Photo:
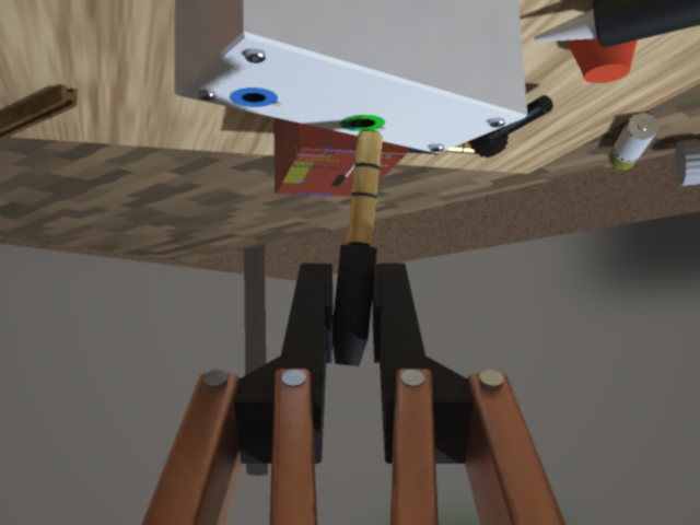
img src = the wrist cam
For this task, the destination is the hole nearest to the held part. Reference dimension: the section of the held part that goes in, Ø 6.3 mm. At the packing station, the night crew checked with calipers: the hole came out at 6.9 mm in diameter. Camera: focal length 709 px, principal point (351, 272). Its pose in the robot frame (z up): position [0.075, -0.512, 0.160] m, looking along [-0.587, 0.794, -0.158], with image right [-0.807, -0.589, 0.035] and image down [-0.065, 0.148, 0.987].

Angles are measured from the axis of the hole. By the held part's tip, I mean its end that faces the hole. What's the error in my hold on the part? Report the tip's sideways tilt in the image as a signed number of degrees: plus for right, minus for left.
8°

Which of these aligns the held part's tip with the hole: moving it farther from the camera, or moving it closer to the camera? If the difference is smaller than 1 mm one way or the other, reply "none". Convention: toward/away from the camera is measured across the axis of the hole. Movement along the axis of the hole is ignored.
none

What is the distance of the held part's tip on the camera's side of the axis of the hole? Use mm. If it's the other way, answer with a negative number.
0

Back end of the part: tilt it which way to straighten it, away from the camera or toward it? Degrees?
Toward the camera, 4°

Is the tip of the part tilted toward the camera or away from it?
toward

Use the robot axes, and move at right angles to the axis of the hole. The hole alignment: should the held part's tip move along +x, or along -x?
+x

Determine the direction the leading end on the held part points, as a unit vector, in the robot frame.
[-0.07, -0.14, -0.99]

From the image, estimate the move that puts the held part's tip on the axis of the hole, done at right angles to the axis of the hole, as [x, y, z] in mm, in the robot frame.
[1.4, 1.5, 0.0]

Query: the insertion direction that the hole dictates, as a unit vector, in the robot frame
[0.00, 0.00, -1.00]

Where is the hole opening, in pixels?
(362, 123)

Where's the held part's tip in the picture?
(370, 131)

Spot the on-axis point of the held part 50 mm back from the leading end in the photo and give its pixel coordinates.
(350, 326)

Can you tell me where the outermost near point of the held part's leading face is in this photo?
(370, 128)

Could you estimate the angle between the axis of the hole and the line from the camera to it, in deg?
69°

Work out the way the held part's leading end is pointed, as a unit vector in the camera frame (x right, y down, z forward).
[0.10, -0.99, 0.08]

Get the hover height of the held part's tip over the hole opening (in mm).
2 mm

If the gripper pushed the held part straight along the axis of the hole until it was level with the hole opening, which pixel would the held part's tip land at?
(370, 122)

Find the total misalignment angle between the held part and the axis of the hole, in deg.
9°
